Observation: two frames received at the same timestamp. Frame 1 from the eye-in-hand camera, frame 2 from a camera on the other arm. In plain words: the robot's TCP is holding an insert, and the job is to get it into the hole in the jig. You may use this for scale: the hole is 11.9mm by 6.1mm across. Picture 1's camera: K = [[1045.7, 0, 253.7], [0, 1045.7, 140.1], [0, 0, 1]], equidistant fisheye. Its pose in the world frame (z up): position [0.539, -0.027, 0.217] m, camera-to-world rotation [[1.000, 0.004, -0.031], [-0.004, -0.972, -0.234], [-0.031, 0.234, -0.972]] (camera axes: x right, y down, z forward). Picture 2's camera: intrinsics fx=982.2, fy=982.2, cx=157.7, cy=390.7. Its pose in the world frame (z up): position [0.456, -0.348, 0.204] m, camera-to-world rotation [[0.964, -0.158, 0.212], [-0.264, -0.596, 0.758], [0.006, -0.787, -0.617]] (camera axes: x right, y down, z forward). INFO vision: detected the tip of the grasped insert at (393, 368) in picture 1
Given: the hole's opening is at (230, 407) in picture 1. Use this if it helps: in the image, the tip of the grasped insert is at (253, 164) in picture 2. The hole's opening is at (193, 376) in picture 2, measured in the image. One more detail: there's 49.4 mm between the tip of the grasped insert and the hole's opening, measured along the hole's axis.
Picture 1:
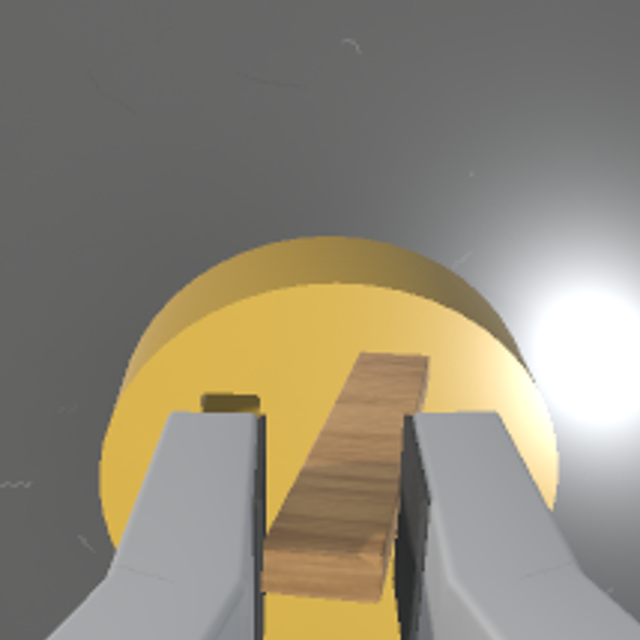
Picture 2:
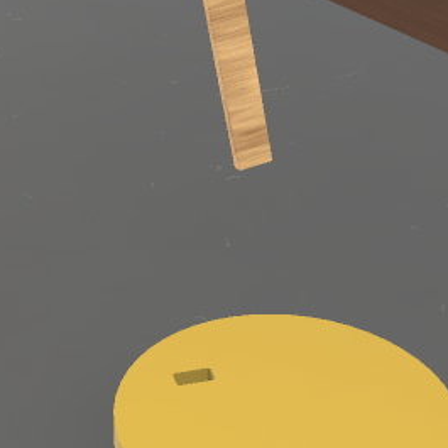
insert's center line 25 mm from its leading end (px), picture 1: (376, 418)
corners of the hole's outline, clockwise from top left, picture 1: (200, 393), (259, 394), (259, 420), (201, 419)
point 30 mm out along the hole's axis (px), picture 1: (221, 485)
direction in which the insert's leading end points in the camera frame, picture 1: [0.21, -0.04, 0.98]
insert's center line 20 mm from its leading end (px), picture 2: (241, 97)
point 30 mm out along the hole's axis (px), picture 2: (197, 290)
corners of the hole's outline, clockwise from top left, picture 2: (171, 373), (210, 367), (216, 379), (177, 385)
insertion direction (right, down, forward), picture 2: [-0.01, 0.79, 0.62]
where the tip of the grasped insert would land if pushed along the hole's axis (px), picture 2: (243, 304)
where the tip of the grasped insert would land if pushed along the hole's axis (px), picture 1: (369, 255)
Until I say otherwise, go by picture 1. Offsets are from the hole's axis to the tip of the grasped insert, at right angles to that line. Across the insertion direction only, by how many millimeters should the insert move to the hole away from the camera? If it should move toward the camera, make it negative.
+32 mm
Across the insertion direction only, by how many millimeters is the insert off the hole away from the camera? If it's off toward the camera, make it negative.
-32 mm
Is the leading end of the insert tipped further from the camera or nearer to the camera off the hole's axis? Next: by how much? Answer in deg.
11.5° further
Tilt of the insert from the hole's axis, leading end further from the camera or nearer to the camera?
further
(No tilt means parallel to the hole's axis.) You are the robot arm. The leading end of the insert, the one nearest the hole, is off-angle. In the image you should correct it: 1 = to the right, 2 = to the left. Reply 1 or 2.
2
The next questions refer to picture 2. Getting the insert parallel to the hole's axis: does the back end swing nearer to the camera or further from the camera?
nearer
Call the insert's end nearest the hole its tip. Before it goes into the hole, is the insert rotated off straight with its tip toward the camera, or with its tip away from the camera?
It's rotated with its tip toward the camera.
